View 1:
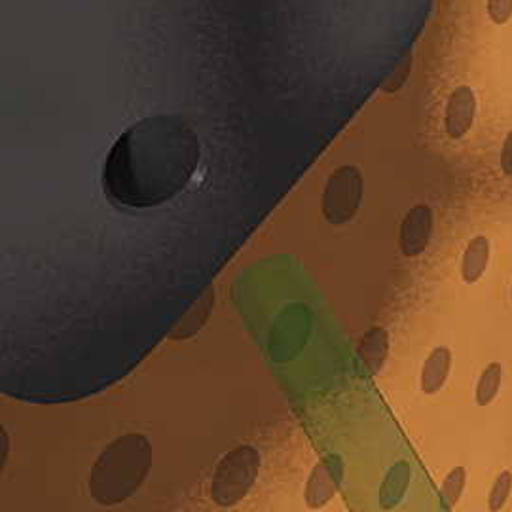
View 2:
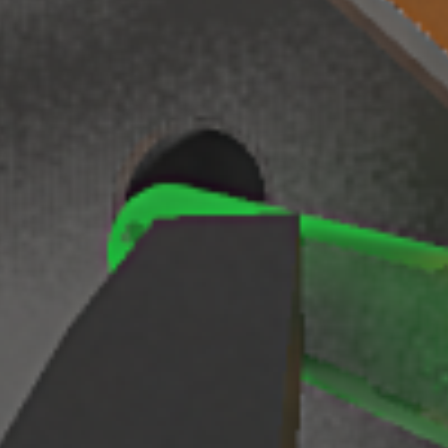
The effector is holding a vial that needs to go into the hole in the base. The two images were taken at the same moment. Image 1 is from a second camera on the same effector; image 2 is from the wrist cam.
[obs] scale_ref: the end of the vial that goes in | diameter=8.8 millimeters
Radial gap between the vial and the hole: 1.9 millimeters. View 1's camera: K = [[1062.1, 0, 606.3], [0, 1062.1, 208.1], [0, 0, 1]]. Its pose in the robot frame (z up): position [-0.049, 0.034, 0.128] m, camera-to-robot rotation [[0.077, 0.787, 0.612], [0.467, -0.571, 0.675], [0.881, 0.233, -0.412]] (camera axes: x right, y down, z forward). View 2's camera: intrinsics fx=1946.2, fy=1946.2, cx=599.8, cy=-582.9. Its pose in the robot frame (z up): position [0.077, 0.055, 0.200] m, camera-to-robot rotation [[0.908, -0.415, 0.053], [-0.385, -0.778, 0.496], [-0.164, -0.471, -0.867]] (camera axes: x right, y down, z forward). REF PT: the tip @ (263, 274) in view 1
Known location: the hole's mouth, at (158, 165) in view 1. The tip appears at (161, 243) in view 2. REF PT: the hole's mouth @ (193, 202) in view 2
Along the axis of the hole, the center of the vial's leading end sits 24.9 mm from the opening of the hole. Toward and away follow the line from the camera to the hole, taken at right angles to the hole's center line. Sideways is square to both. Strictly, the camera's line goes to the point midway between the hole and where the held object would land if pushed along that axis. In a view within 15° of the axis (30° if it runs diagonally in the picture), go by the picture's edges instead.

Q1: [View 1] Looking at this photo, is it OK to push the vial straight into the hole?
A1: Not yet. Swing the vial's tail end 19° toward the top of the picture and 16° toward the viewer, pivoting on its tip. Move the vial 2 mm toward the top of the picture. Then guide it straight in.
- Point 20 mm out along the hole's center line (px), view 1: (252, 239)
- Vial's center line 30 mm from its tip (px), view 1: (394, 500)
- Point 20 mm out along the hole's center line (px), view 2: (152, 217)
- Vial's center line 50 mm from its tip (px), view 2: (390, 323)
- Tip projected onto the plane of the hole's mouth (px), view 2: (211, 222)
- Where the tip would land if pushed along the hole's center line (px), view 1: (144, 179)
